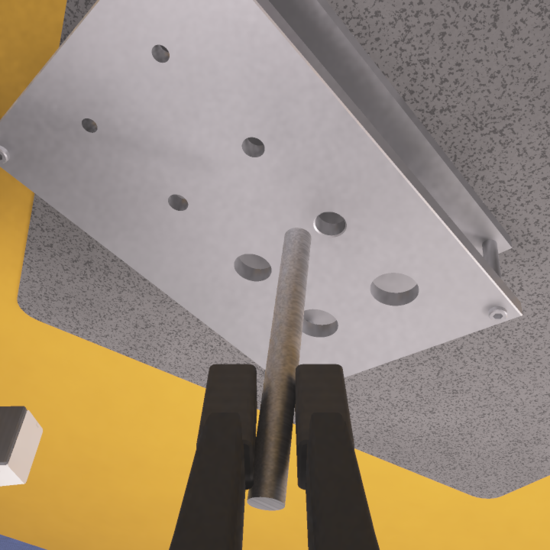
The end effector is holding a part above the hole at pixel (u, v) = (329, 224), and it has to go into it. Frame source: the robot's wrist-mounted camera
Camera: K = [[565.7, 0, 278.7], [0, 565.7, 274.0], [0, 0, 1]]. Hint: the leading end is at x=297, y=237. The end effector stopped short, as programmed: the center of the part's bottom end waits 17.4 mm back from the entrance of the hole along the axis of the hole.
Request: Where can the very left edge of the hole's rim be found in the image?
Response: x=314, y=221
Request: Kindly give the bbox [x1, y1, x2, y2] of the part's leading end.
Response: [284, 227, 311, 246]
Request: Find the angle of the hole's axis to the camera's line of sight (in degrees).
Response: 41°
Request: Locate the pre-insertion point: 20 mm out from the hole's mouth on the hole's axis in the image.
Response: x=321, y=273
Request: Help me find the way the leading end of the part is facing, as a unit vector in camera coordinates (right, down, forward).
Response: [0.11, -0.76, 0.64]
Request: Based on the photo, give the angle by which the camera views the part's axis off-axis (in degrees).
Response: 46°
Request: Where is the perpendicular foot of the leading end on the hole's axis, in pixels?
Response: x=322, y=266
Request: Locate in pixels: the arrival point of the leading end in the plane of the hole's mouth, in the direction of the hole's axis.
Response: x=307, y=196
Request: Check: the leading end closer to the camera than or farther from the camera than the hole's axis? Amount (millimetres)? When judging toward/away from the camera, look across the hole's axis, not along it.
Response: Closer, 8.7 mm
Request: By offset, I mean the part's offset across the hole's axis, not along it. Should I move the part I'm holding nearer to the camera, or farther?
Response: I should move it farther.
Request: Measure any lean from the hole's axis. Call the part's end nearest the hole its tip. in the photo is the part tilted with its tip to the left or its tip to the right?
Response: left
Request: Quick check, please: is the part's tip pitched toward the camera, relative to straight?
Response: Yes
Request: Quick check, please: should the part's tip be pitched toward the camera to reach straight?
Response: No
